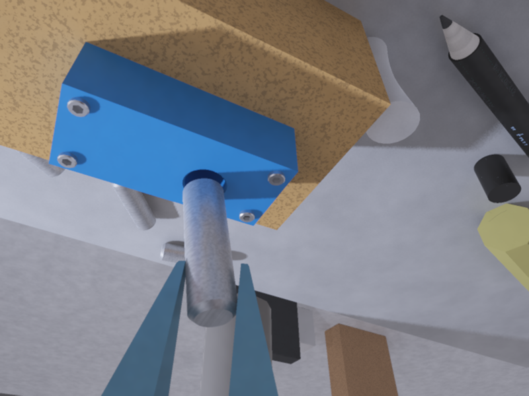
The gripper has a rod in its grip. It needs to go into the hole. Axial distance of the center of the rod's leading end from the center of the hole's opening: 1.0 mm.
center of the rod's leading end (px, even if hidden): (202, 189)
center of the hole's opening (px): (204, 185)
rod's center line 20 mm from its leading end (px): (206, 233)
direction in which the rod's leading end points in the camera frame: [-0.16, -0.73, 0.67]
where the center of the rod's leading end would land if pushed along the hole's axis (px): (203, 187)
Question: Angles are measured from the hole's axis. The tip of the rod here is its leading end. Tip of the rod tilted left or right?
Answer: Left
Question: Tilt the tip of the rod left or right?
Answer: Right
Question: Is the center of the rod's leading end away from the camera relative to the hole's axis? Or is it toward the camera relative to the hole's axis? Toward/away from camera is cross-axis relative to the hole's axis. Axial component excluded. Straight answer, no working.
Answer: away
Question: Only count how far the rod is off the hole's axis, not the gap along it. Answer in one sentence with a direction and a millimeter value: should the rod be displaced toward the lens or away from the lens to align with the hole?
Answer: It should be displaced 1.3 mm toward the lens.
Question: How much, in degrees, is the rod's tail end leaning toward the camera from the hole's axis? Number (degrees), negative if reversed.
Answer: 3
